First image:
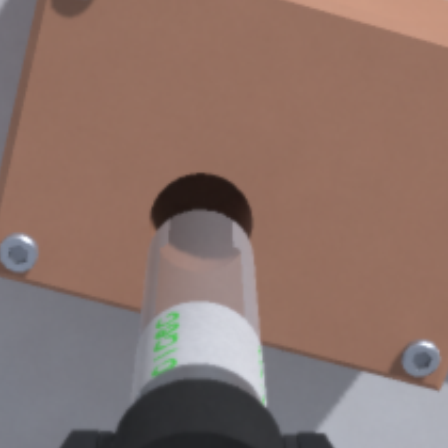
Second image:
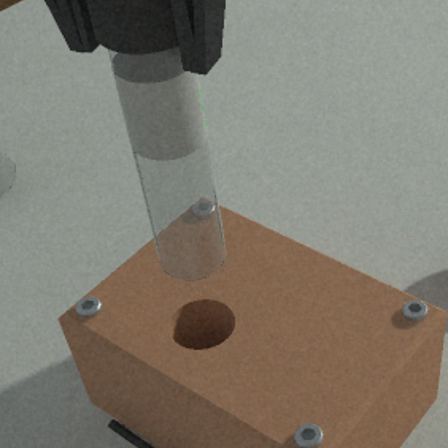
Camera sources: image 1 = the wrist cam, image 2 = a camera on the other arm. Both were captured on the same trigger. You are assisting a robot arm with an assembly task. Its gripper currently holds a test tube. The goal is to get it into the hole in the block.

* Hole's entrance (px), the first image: [200, 223]
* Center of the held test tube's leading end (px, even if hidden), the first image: [200, 258]
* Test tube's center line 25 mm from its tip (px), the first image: [199, 334]
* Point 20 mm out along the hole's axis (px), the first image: [200, 273]
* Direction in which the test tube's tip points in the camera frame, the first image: [0.02, -0.47, 0.88]
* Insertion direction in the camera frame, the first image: [0.02, -0.47, 0.88]
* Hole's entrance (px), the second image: [202, 323]
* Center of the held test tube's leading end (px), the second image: [193, 259]
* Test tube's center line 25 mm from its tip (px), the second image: [175, 166]
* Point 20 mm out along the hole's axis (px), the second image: [189, 262]
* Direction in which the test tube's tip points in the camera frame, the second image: [0.04, 0.67, 0.74]
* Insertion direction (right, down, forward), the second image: [0.04, 0.67, 0.74]
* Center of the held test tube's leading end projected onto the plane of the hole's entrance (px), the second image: [205, 318]
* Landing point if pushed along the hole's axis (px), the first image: [200, 211]

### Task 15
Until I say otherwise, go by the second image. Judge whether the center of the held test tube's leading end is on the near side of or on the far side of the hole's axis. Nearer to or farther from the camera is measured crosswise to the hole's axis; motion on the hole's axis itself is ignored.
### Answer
Far side

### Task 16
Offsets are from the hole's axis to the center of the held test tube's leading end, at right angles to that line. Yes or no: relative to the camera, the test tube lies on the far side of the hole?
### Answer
Yes

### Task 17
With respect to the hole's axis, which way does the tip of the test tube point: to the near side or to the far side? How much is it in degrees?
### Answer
0°

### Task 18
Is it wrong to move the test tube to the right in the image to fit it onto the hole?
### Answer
Yes

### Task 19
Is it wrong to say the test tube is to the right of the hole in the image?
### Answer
No

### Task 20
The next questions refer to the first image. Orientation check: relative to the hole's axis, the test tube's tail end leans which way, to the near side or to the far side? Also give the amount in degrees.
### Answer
0°
